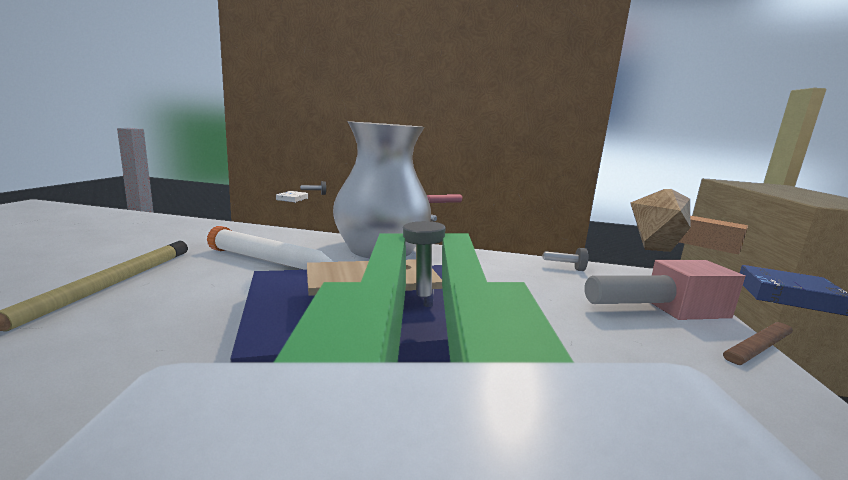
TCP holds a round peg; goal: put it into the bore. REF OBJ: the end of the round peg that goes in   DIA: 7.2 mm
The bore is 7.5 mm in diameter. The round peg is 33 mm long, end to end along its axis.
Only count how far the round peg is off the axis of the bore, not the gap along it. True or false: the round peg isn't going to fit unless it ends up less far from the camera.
False

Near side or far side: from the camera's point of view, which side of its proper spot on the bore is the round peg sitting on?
Near side

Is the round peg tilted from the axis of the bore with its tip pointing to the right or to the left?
Right

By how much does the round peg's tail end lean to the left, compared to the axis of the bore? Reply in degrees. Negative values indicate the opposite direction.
4.0

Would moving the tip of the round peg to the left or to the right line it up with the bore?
Left
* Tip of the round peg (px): [424, 295]
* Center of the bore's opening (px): [404, 267]
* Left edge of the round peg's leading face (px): [418, 295]
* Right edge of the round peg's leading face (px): [429, 295]
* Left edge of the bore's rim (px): [397, 266]

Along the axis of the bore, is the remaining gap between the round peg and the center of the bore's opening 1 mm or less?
Yes
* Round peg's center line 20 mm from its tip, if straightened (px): [427, 254]
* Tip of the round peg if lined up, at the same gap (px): [404, 266]
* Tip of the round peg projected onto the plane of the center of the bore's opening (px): [423, 296]
